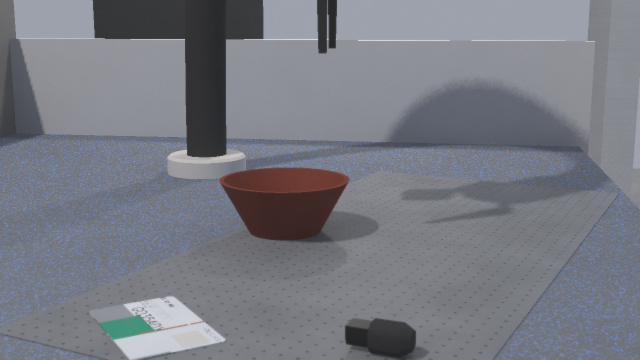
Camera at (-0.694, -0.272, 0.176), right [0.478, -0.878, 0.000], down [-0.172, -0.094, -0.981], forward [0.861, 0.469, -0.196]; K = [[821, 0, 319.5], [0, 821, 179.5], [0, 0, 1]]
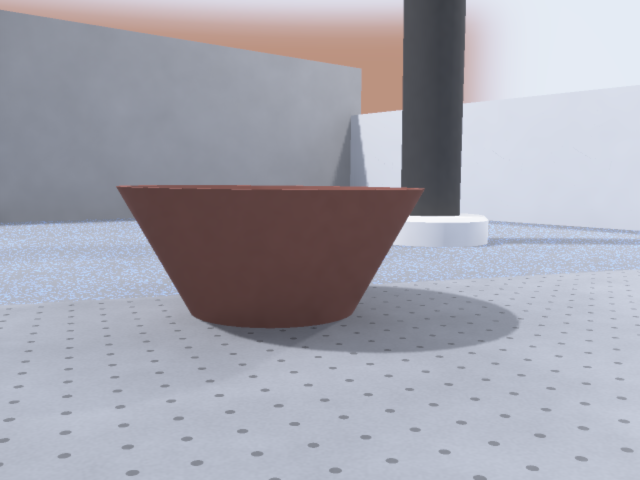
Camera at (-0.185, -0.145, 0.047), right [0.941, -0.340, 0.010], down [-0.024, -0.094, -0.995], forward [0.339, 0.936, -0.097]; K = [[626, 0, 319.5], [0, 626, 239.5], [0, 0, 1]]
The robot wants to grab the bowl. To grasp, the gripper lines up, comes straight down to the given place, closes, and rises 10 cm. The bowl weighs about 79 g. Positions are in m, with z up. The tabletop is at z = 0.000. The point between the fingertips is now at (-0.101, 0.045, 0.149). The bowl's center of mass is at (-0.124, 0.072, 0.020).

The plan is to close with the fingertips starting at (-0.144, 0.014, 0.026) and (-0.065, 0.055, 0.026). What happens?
It slips out as the fingers close.
